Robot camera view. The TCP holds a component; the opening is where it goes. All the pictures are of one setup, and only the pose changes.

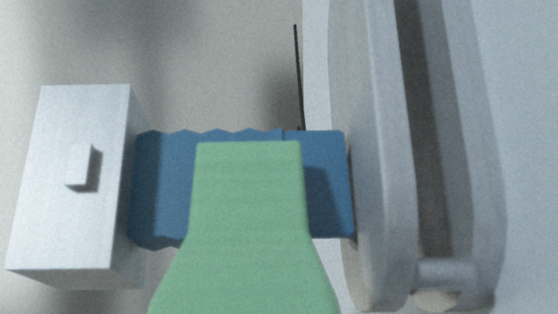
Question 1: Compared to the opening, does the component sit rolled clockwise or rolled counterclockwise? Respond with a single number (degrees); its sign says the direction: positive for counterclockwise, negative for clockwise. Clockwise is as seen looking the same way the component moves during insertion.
+5.6
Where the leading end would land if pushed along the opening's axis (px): (350, 187)
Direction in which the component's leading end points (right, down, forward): [1.00, -0.02, -0.02]

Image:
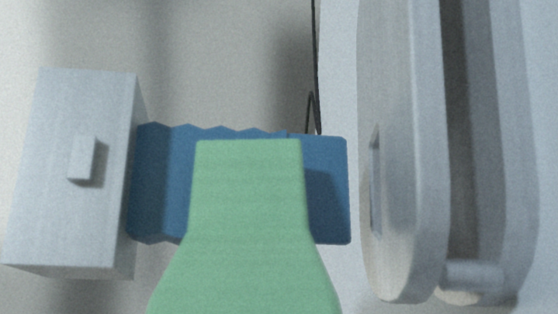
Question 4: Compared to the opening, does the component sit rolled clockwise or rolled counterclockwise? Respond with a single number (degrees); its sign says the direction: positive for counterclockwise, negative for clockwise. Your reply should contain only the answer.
+6.8
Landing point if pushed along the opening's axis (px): (374, 194)
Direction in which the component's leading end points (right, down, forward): [1.00, 0.06, 0.08]
